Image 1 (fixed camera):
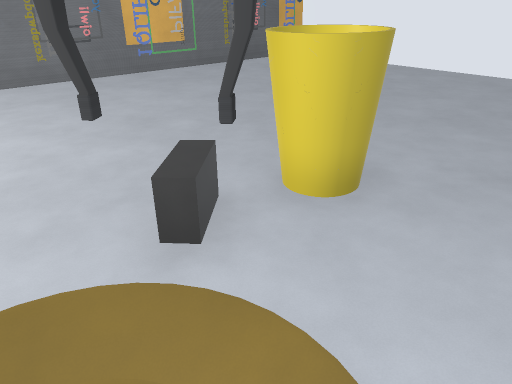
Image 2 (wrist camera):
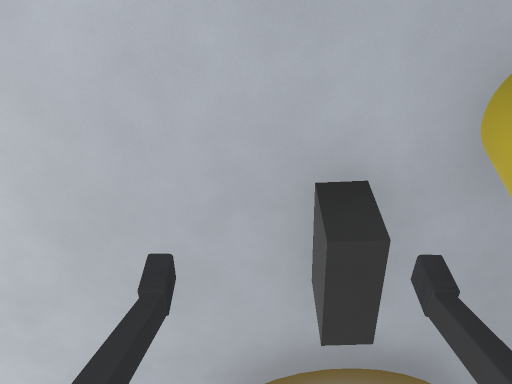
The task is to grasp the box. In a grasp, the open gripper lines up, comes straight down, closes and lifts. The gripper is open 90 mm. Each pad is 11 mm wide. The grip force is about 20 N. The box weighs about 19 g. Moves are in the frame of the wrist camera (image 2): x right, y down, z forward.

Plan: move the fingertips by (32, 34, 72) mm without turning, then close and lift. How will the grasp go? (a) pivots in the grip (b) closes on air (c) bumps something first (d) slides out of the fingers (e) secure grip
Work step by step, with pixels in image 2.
Open fingertips: (258, 307) and (424, 308)
Their height above the table: 19 mm
Way in: clear.
The fingers overlap it by 25 mm from their tips.
Width at the pads: 25 mm
Once gripped, the pads press on it head-on.
Weight: about 19 g
Center of mass: (344, 263), 33 mm horizontally from the middle of where it's gripped
The pads can hold that.
Answer: e

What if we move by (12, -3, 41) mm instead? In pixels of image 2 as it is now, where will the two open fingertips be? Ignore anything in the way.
(215, 244) and (406, 245)

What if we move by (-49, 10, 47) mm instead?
(90, 270) and (277, 271)

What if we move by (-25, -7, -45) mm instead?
(51, 268) and (379, 269)

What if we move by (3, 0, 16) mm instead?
(188, 260) and (405, 260)
